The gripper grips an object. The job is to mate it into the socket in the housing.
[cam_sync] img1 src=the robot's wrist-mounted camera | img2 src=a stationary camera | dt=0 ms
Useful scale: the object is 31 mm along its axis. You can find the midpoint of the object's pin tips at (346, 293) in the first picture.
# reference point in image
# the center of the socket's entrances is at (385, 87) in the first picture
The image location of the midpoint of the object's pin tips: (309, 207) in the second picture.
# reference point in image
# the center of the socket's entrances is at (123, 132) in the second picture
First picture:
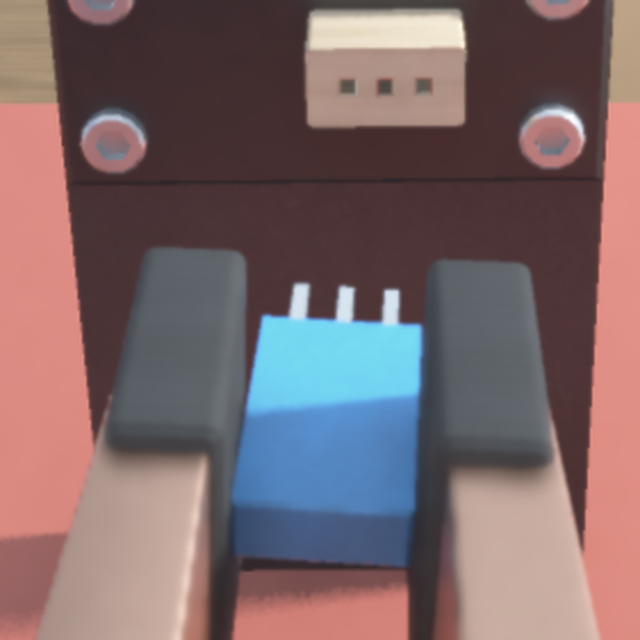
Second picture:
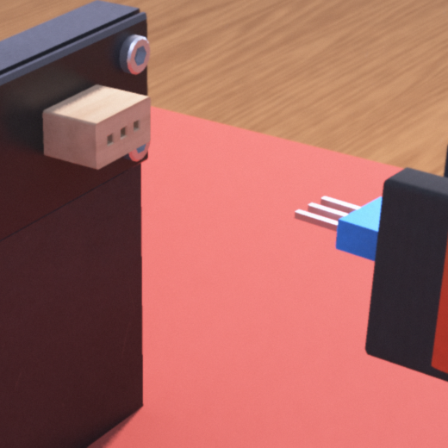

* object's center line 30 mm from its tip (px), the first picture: (321, 528)
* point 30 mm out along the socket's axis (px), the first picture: (386, 231)
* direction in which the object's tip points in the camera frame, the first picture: [0.05, -0.53, 0.85]
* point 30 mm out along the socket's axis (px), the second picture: (291, 174)
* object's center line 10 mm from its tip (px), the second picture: (370, 226)
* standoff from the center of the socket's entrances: 0.035 m
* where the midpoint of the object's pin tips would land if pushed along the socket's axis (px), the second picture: (112, 155)
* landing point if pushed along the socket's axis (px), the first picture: (352, 116)
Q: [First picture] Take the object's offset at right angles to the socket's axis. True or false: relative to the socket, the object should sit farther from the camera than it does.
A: False
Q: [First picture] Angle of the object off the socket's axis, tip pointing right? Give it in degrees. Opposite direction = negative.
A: +2
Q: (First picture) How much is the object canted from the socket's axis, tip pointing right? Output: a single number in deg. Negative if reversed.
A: +2
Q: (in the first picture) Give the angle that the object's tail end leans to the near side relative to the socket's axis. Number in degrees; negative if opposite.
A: -2
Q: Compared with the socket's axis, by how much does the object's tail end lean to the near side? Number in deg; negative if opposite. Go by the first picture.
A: -2
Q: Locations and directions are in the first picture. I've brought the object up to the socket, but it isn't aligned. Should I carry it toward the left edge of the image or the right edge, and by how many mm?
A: The right edge, 3 mm
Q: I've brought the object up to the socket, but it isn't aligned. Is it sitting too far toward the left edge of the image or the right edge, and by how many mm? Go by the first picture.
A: The left edge, 3 mm
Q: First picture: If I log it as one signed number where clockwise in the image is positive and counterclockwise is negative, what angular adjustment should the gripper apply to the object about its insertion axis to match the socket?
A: -3°
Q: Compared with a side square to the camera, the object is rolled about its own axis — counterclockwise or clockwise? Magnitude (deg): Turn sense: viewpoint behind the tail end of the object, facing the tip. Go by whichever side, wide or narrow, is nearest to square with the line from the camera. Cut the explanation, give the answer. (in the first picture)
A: counterclockwise, 3 degrees
